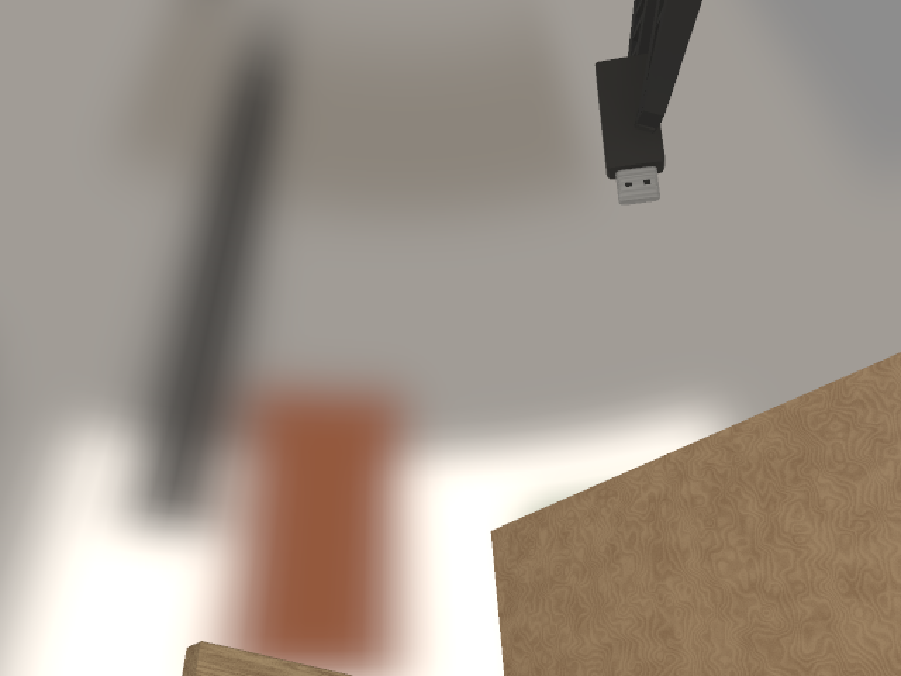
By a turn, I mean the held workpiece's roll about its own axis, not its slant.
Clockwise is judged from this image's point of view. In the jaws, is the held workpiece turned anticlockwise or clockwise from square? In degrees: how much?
16.6 deg anticlockwise

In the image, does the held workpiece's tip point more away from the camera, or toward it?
toward
